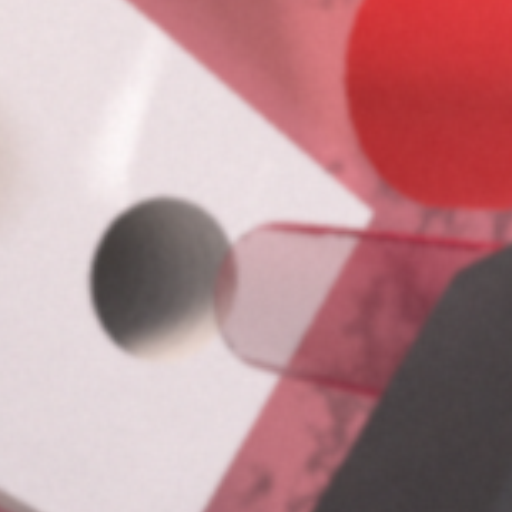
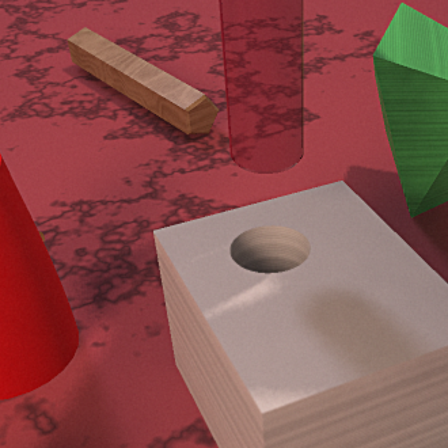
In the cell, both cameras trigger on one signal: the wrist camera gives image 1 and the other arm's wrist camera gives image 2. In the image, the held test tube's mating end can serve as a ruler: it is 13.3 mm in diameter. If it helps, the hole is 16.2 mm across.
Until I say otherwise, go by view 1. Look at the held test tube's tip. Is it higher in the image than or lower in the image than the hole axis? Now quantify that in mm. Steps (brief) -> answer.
Tip at [275, 296], hole at [165, 280]
Gap along the axis ≈ 20.7 mm
Pushed straight in, it lands at [161, 277]
Its miss has a component of 2.5 px up in the image
Scale that way ≈ 10.36 px/mm
Offset = 2.5 / 10.36 = 0.2 mm
Answer: higher, 0.2 mm

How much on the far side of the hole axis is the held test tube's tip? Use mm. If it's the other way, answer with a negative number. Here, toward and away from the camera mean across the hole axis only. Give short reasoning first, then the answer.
View 1: tip at [275, 296], hole at [165, 280]
View 2: tip at [267, 157], hole at [270, 248]
Let g be the gap along the axis, d the offset away from view 1's camera, and s the offset downward in view 1
s ≈ -0.2 mm
In view 1 it looks 9.5 mm out along the axis: 0.48 g + 0.88 d = 9.5
In view 2 it looks 16.5 mm out along the axis: 0.81 g + 0.4 d + 0.43 s = 16.5
Solving: g = 20.7 mm, d = -0.5 mm
Answer: -0.5
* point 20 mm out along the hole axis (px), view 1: [275, 299]
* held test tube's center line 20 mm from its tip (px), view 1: [411, 320]
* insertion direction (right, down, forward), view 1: [-0.60, -0.17, 0.78]
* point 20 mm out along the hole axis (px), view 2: [266, 159]
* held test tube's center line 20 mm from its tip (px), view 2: [263, 47]
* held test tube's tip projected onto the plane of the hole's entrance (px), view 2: [271, 250]
